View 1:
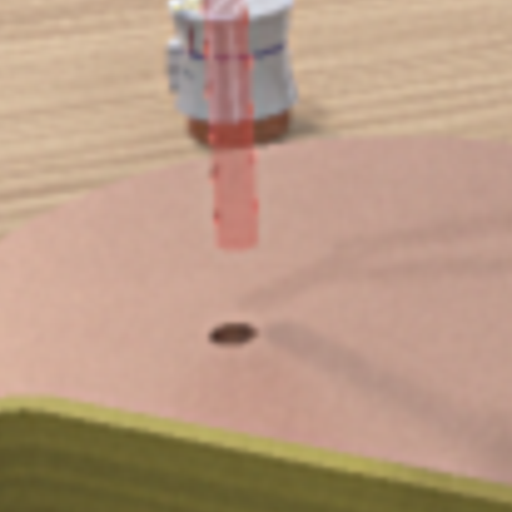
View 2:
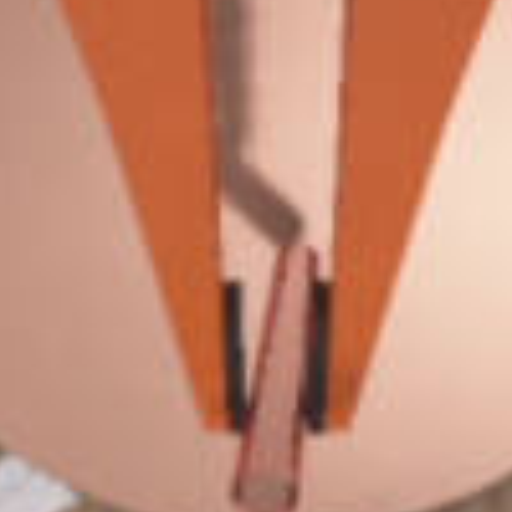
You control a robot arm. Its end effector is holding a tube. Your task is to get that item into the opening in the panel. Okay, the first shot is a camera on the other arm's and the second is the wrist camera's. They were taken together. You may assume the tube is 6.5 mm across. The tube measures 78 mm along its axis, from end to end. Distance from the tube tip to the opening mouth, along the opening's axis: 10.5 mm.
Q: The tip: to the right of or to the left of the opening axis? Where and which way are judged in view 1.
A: right
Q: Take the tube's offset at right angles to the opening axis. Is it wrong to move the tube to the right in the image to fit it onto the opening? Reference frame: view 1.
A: Yes
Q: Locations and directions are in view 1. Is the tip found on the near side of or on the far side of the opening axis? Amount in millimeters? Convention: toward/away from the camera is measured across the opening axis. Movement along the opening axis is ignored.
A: 8.2 mm to the far side
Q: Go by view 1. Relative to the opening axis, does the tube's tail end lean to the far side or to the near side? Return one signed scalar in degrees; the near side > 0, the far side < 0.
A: -3
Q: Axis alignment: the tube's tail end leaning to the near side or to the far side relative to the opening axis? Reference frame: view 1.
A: far side
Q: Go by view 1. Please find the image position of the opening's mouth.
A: (232, 334)
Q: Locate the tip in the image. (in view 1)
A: (237, 243)
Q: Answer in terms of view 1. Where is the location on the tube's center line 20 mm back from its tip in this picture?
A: (230, 115)
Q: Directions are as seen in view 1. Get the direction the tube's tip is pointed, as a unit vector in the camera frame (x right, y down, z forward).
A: [0.02, 0.98, 0.21]
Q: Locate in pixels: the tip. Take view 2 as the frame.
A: (297, 263)
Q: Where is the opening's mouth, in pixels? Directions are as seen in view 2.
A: (354, 248)
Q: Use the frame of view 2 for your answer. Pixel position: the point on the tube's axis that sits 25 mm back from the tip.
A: (289, 319)
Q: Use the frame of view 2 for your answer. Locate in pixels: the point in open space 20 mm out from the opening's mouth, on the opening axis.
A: (360, 289)
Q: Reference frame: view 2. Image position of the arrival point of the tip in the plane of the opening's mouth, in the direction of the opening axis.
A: (296, 242)
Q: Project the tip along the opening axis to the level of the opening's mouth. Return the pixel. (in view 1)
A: (241, 307)
